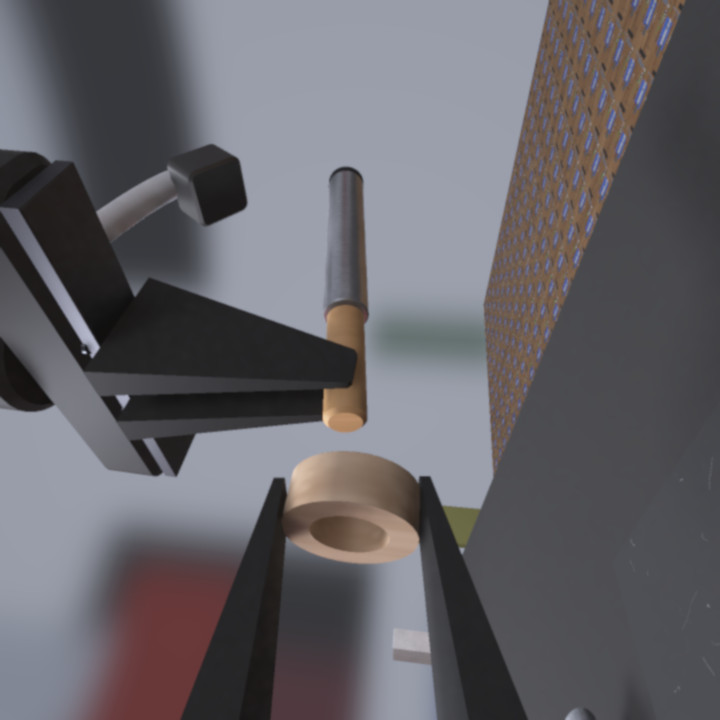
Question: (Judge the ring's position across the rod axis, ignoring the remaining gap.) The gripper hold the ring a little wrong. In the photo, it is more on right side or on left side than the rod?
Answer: Right side

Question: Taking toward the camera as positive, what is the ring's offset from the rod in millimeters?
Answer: 2 mm

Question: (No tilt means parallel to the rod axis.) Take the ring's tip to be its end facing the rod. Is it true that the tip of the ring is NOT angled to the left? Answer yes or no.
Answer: yes

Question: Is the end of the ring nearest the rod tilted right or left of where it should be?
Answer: right

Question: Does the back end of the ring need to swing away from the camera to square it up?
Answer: Yes
